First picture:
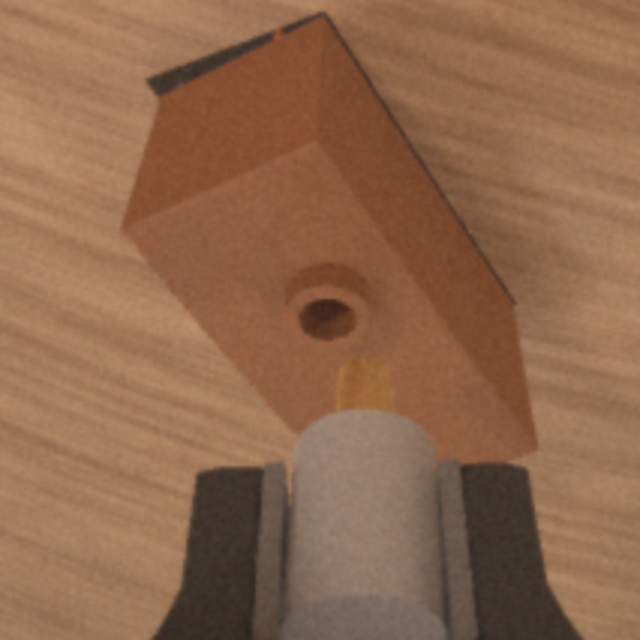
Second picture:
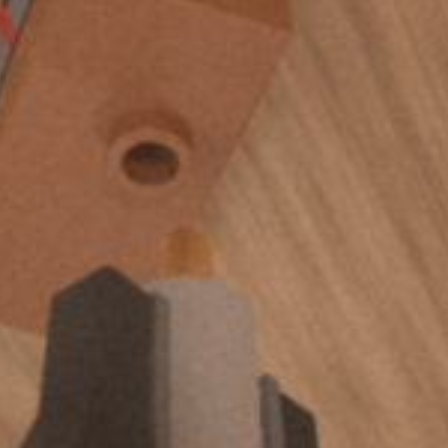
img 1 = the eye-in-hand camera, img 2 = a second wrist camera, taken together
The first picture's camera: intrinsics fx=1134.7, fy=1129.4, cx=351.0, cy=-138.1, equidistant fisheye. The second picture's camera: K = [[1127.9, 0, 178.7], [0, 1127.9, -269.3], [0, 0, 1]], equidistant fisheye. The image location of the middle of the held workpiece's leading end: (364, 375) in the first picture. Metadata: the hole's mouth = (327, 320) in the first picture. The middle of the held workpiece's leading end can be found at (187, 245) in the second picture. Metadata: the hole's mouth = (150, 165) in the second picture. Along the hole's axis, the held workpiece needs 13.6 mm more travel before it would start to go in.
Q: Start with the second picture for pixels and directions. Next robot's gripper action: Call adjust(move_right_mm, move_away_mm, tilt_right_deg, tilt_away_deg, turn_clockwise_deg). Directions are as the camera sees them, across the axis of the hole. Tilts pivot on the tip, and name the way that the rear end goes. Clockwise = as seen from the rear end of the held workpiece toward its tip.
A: adjust(-5.1, -2.1, 1, 0, 0)
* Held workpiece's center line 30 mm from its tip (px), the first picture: (363, 564)
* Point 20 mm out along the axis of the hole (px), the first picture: (324, 424)
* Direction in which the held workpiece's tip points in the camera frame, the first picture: [0.01, -0.32, 0.95]
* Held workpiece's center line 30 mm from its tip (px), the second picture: (182, 430)
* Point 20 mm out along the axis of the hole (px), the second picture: (145, 267)
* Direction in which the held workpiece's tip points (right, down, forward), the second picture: [0.02, -0.30, 0.95]
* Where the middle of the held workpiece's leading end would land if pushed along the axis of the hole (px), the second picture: (187, 177)
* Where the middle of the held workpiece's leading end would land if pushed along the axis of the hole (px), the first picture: (364, 307)
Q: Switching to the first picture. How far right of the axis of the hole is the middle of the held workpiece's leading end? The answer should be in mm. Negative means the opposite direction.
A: 5
